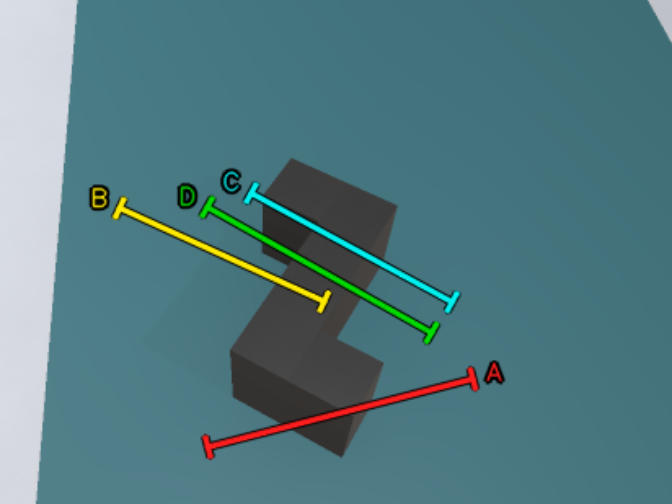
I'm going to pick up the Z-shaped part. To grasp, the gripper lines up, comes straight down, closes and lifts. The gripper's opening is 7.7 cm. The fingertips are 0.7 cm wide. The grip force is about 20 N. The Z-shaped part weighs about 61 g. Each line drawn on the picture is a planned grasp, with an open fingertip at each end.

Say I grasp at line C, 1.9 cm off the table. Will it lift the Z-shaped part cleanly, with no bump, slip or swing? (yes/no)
yes
